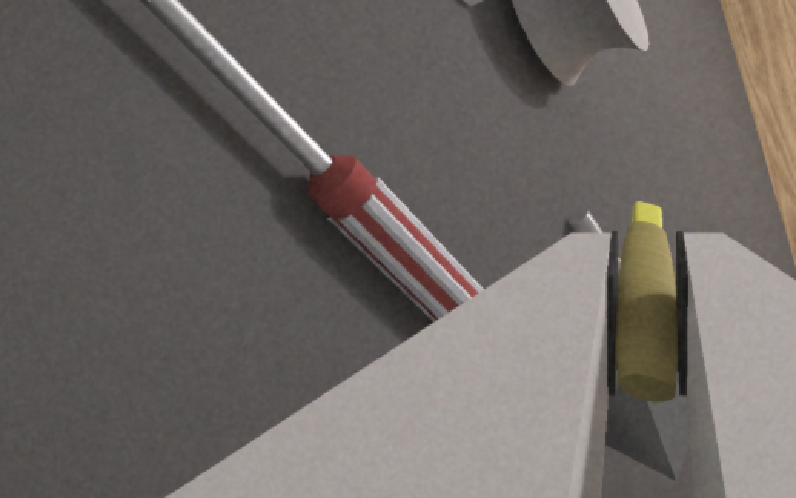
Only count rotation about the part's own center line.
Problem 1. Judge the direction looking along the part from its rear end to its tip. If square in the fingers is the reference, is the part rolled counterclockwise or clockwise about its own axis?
Clockwise
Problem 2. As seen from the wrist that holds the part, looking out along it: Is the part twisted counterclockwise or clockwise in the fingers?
Clockwise
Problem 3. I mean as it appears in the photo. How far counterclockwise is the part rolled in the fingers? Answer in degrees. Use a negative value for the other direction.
-16
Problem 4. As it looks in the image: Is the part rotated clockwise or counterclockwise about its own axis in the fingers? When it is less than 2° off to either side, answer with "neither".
Clockwise
